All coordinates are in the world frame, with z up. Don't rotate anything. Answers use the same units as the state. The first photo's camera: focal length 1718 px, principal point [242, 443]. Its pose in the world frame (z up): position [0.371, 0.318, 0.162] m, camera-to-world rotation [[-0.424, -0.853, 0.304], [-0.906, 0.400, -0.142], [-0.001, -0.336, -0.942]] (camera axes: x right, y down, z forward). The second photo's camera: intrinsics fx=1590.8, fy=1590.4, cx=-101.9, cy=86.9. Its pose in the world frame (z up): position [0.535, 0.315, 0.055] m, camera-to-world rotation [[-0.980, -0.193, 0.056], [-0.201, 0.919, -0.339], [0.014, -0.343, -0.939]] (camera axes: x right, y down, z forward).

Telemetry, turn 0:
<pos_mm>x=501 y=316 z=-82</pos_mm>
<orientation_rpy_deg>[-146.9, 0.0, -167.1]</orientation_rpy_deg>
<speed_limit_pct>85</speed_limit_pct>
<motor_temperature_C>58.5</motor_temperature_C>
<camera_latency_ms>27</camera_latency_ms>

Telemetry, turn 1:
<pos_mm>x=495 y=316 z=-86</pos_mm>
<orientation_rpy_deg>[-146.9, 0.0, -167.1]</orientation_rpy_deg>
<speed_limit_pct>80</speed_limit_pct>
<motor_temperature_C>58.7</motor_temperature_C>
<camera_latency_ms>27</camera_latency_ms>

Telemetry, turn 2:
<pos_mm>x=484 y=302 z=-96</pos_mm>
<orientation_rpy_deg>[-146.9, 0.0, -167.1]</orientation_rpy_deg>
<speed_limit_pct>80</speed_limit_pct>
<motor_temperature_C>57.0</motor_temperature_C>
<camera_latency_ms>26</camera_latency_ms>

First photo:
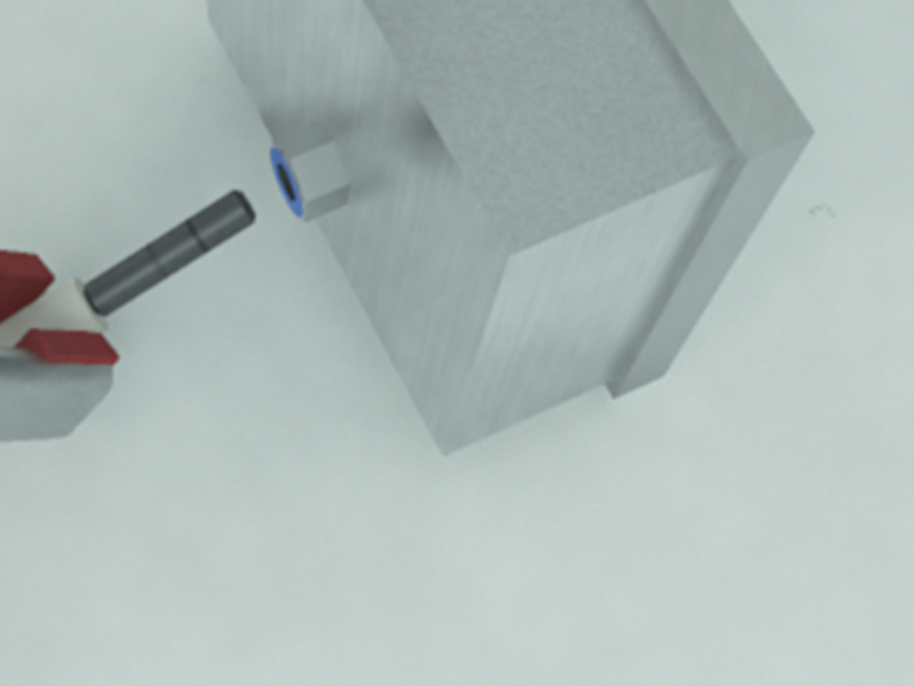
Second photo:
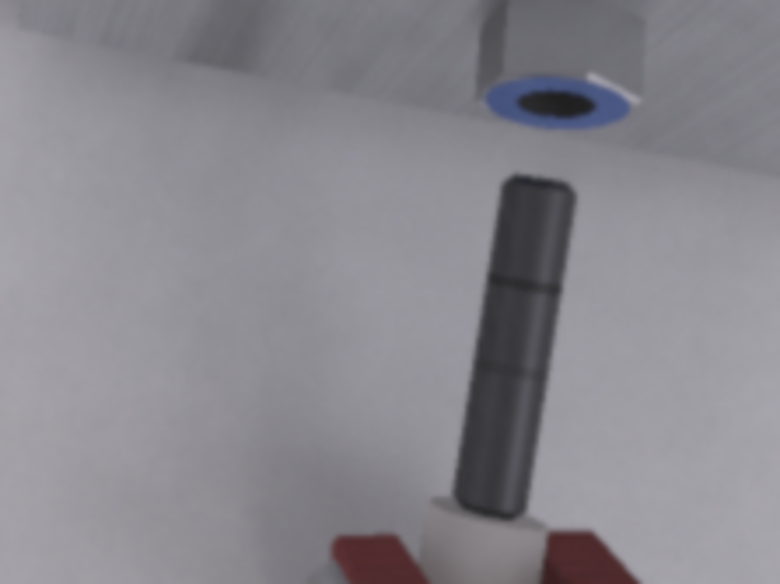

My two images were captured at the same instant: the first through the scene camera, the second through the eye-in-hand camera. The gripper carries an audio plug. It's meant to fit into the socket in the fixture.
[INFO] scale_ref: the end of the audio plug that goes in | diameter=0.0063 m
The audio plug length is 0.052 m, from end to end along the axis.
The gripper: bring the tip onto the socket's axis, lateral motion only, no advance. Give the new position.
x=484 y=302 z=-94

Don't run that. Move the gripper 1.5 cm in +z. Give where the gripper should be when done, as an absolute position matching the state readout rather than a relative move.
x=484 y=302 z=-81
